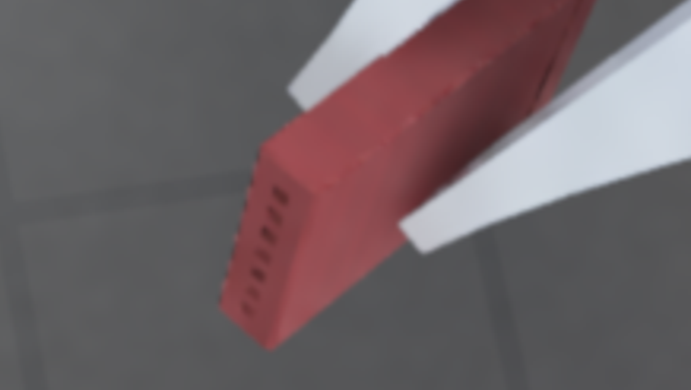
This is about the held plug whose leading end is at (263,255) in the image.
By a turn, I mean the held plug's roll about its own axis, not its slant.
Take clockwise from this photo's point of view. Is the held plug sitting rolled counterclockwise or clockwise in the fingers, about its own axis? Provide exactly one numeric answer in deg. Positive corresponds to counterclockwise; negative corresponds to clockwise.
20
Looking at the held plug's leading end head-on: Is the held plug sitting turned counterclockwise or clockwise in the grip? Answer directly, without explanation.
Counterclockwise
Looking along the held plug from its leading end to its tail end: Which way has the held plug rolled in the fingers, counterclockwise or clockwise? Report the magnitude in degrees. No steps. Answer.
Counterclockwise, 20 degrees
